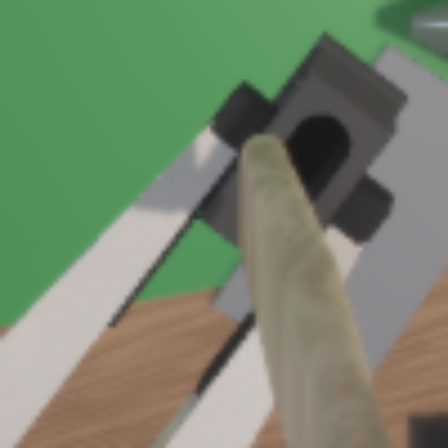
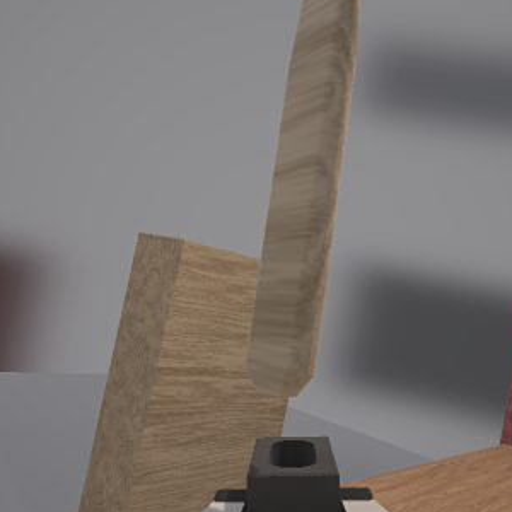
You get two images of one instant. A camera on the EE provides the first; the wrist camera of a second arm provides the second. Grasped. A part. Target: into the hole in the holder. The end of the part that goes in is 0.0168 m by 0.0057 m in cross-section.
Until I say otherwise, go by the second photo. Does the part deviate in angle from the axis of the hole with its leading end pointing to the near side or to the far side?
near side
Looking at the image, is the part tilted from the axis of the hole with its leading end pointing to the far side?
no
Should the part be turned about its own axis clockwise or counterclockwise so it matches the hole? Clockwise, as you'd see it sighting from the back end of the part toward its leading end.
clockwise
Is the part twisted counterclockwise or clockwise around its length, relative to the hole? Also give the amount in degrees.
counterclockwise, 37°
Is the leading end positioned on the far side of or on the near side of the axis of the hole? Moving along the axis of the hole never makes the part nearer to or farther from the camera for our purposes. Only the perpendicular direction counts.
near side
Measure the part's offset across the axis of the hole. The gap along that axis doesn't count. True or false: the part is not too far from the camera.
True
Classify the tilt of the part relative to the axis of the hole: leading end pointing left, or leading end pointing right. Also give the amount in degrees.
left, 9°
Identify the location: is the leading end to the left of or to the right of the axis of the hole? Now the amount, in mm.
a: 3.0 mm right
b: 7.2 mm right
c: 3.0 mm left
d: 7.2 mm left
c
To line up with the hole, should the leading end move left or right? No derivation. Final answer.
right
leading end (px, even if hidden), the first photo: (260, 192)
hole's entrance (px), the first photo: (296, 176)
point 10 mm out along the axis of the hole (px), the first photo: (291, 189)
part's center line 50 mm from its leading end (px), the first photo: (295, 303)
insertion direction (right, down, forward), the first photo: [0.01, 0.04, 1.00]
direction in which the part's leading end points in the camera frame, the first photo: [-0.14, 0.00, 0.99]
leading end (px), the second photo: (275, 392)
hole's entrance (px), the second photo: (292, 452)
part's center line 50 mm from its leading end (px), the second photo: (313, 118)
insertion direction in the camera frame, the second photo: [0.01, 1.00, -0.06]
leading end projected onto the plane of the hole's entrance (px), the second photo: (275, 456)
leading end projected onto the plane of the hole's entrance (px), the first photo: (267, 178)
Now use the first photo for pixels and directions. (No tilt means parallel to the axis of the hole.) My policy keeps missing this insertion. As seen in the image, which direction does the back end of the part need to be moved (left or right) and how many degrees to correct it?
Left, 9 degrees
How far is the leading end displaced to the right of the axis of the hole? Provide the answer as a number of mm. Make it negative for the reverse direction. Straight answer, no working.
-3.9
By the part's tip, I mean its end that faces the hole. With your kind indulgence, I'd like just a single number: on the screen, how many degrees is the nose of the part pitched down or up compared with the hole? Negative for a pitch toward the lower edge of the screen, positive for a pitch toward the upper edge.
+2°
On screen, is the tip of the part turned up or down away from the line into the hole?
up
